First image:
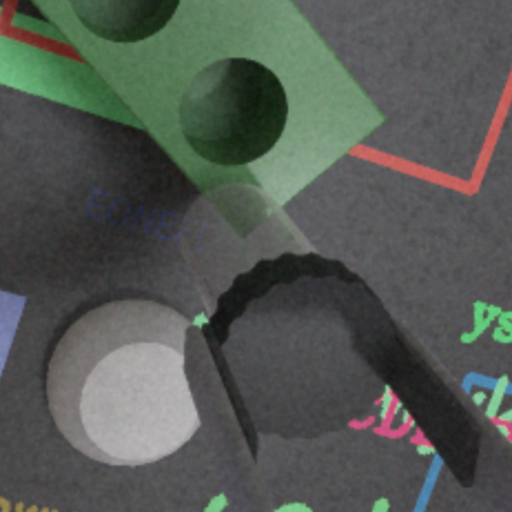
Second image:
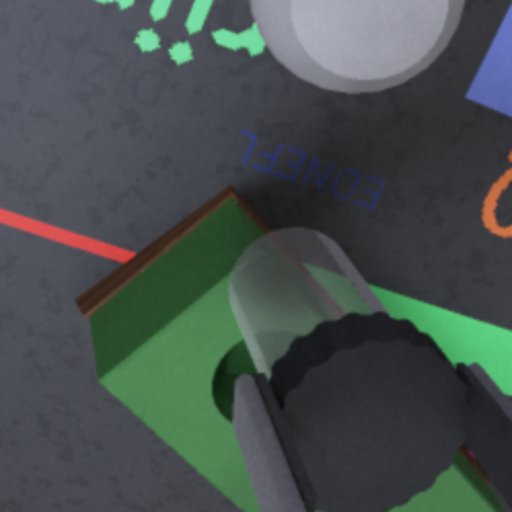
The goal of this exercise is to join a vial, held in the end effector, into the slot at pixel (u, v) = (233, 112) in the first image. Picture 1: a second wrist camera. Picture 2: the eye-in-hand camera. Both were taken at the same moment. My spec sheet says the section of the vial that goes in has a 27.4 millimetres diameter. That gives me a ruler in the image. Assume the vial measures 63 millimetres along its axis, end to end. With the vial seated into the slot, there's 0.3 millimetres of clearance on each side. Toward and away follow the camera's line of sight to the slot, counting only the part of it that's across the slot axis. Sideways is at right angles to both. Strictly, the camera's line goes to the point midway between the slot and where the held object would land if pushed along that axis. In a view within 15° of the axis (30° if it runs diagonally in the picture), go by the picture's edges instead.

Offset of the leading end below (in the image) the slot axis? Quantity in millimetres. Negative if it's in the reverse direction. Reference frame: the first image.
+29.4

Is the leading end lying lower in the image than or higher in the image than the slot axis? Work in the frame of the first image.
lower

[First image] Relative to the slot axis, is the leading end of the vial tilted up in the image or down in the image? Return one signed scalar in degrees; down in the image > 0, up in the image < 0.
-2

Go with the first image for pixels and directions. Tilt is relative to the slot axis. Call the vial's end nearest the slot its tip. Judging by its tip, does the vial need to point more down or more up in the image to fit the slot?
down

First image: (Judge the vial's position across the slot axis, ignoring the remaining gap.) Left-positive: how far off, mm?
0.9 mm
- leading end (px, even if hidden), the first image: (231, 232)
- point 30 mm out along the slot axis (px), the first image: (261, 139)
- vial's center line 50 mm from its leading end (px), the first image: (288, 325)
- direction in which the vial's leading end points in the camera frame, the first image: [-0.09, -0.30, 0.95]
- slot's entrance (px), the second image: (269, 382)
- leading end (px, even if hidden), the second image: (289, 284)
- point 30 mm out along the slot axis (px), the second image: (300, 452)
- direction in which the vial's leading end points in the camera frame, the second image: [-0.09, -0.30, 0.95]
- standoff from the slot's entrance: 7.9 mm
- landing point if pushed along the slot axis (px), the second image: (281, 270)
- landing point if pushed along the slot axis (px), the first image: (225, 222)
